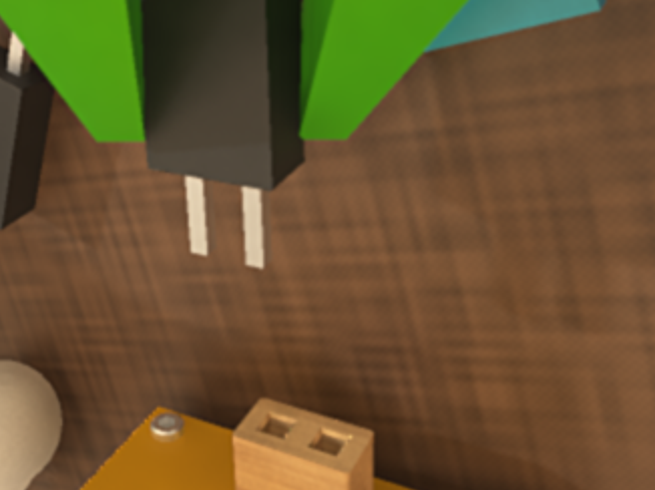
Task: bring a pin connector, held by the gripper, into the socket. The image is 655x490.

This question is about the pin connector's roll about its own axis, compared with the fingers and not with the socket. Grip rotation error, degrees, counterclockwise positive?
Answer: -31°

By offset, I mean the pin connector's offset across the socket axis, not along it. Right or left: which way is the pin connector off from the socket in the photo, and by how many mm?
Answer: Left, 8.6 mm

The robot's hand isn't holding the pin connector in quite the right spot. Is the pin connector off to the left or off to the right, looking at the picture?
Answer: It's off to the left.

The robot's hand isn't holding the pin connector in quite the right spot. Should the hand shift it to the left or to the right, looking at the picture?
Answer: It should shift it to the right.

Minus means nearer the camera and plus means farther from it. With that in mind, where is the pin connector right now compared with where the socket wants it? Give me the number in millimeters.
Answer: -0.7 mm

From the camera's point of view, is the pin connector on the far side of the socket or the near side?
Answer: The near side

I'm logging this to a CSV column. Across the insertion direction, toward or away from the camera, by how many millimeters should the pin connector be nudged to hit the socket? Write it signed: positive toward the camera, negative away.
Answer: -0.7
